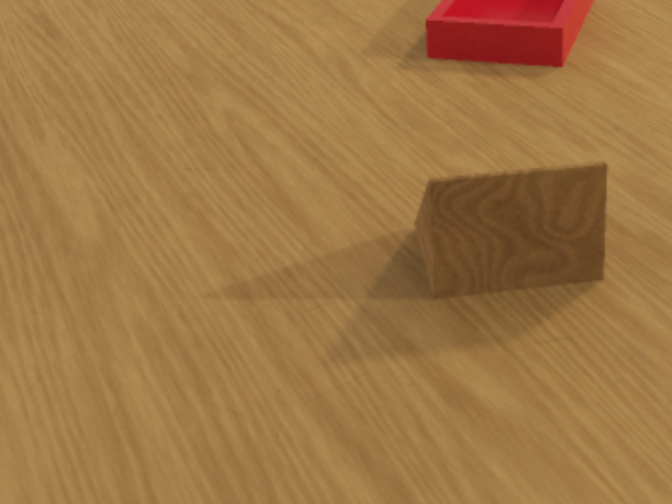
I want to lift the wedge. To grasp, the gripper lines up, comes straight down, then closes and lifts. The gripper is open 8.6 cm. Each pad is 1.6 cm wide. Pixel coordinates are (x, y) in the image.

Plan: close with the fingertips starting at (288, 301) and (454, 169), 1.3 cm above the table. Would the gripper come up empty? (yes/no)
yes
